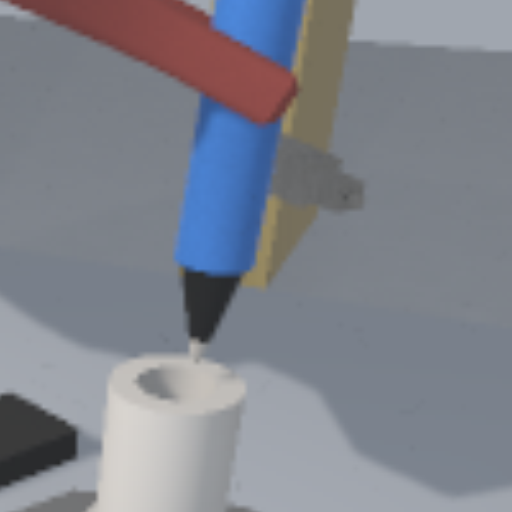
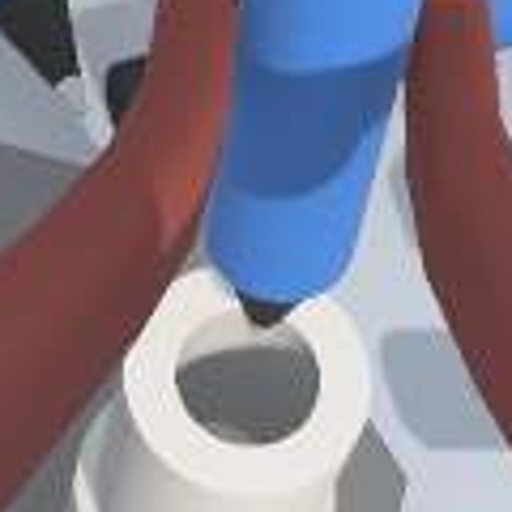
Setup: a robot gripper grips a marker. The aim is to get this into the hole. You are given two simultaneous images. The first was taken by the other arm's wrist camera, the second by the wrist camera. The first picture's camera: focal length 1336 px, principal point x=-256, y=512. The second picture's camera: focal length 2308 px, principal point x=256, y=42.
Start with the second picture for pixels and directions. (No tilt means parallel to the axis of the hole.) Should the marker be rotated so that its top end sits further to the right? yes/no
yes
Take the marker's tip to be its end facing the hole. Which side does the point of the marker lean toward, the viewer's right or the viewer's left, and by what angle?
The viewer's right, 3.9°
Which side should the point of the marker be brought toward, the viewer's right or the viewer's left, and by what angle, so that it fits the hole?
The viewer's left, 3.9°
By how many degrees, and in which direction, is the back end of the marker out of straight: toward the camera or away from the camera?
1.8°, away from the camera
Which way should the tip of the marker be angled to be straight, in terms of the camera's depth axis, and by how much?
Away from the camera, 1.8°
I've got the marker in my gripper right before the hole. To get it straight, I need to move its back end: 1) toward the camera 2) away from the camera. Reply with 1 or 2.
1
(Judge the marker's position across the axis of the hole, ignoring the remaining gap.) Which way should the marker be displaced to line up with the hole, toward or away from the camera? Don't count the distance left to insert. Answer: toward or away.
toward
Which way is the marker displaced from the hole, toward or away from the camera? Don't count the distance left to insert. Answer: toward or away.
away
